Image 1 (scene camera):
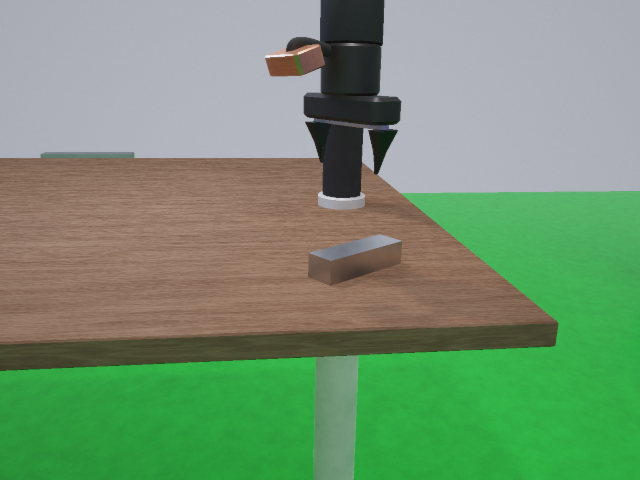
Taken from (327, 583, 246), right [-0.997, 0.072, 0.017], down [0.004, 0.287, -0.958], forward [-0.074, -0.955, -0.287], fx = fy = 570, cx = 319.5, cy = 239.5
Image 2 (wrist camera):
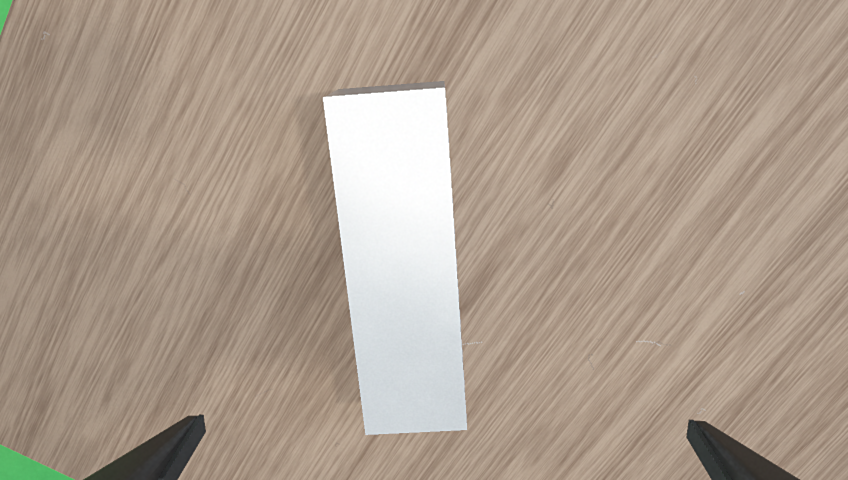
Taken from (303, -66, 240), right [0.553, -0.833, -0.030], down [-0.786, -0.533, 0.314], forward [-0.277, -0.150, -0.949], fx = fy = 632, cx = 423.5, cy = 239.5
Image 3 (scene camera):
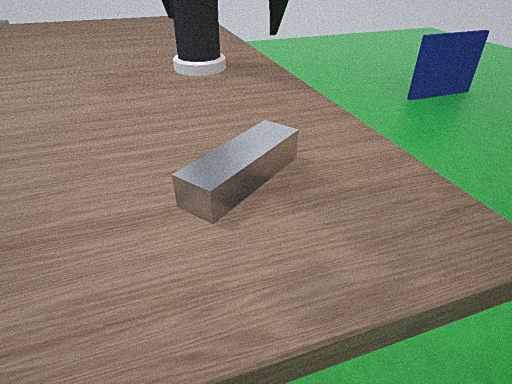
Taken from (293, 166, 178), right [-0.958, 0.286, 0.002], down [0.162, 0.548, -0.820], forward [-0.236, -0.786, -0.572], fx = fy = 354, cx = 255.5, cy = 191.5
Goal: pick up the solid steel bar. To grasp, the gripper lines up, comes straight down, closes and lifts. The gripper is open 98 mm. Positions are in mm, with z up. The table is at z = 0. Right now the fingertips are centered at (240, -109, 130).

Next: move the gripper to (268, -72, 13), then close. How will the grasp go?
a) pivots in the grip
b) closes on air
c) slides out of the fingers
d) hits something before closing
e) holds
a
